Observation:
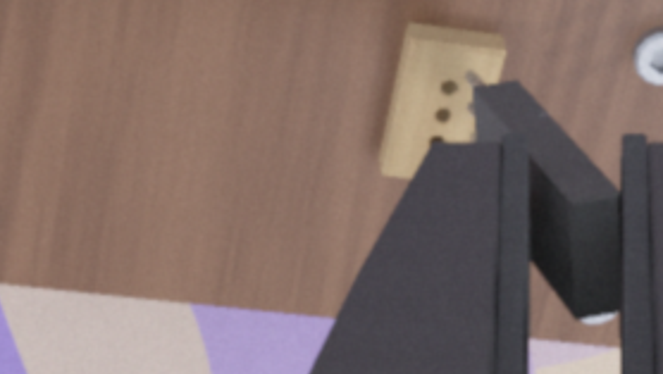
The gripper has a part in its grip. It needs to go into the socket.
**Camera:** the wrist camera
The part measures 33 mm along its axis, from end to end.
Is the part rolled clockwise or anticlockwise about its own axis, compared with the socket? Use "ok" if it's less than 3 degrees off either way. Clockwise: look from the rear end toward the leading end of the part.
Anticlockwise
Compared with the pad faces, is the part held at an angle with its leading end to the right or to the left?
Left
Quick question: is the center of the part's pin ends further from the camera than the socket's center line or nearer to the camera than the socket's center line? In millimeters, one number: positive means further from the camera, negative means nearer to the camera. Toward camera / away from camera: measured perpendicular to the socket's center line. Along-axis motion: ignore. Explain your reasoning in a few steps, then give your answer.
Leading end at (473, 106), socket at (443, 116)
Gap along the axis ≈ 1.7 mm
Pushed straight in, it lands at (470, 95)
Its miss has a component of 15.2 px nearer to the camera
Scale that way ≈ 10.92 px/mm
Offset = 15.2 / 10.92 = 1.4 mm
So: -1.4
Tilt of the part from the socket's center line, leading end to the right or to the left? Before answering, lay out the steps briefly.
Leading end at (473, 106)
30 mm back along its center line: (586, 242)
If it were straight, that would be at (519, 334)
The difference has a component of 82.0 px to the right
At about 14.96 px/mm, that's 82.0 / 14.96 = 5.5 mm
Its rear end leans asin(5.5 / 30) = 11° that way, so its leading end points to the left
So: Left
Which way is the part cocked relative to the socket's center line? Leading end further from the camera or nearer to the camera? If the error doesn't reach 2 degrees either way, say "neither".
Further
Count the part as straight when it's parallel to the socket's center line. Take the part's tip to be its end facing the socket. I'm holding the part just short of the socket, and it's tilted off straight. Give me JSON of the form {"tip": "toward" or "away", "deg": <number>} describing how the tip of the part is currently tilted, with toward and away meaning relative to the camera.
{"tip": "away", "deg": 11}
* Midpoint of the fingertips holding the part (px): (574, 205)
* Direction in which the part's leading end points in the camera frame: [-0.29, -0.36, 0.89]
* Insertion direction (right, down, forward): [-0.14, -0.57, 0.81]
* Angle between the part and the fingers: 29 degrees
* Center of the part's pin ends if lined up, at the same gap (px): (445, 127)
